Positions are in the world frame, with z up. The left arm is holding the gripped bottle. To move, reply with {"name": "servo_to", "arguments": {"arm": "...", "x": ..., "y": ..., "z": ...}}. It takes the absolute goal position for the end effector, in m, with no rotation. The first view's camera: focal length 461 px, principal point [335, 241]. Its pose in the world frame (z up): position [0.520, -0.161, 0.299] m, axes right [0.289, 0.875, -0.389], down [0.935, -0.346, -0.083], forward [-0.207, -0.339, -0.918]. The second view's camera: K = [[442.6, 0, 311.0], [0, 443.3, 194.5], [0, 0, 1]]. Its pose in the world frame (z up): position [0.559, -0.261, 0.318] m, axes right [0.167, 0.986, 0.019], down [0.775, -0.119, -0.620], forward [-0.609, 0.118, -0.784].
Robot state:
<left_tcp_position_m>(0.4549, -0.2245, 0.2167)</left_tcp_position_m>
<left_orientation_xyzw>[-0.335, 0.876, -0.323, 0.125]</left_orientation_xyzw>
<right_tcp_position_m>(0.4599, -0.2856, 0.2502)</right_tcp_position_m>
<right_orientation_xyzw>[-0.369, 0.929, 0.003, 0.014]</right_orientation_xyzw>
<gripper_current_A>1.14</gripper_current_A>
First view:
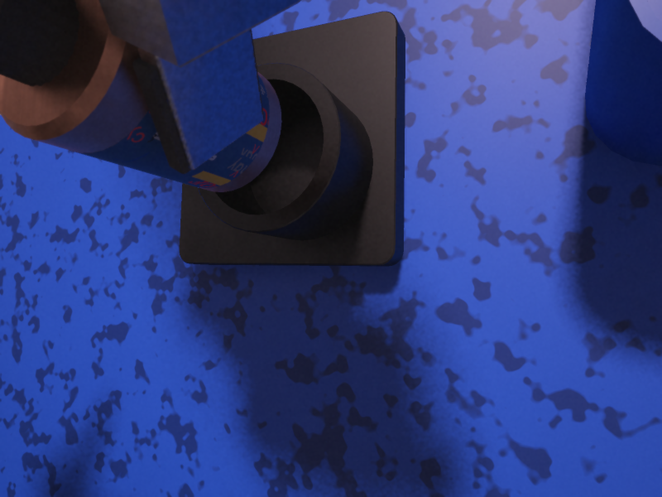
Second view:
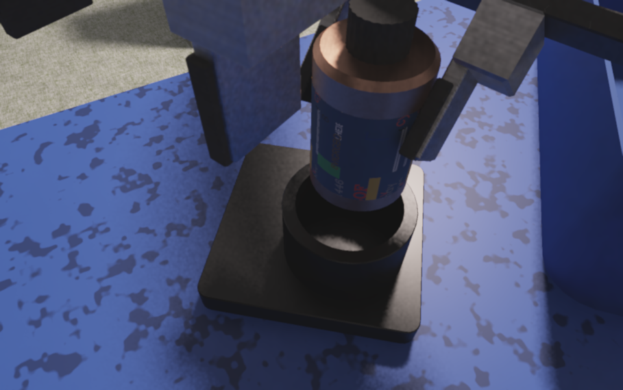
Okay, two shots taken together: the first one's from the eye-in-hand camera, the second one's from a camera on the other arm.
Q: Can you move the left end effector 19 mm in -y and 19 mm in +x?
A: {"name": "servo_to", "arguments": {"arm": "left", "x": 0.4739, "y": -0.2435, "z": 0.2167}}
